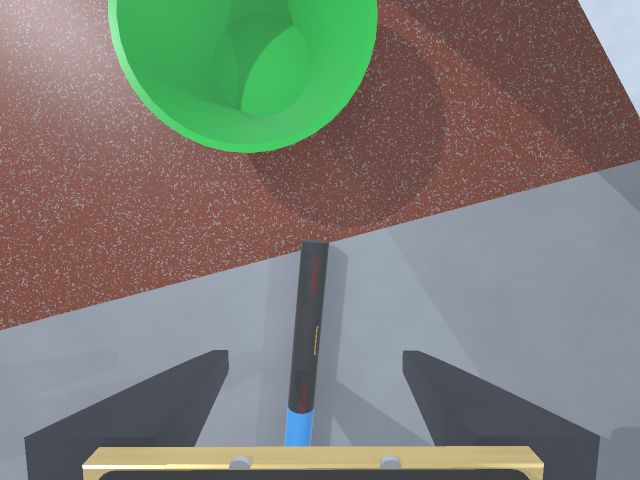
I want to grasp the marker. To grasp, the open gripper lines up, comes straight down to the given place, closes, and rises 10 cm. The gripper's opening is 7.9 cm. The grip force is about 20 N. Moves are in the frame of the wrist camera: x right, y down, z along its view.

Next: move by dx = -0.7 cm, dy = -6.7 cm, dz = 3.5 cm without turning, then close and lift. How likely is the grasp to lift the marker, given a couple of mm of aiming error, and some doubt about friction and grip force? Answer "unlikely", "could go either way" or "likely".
unlikely

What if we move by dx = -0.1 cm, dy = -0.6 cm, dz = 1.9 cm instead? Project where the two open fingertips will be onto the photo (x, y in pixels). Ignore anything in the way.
[237, 333] and [389, 333]

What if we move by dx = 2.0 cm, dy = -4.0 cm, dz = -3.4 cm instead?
[257, 283] and [491, 284]
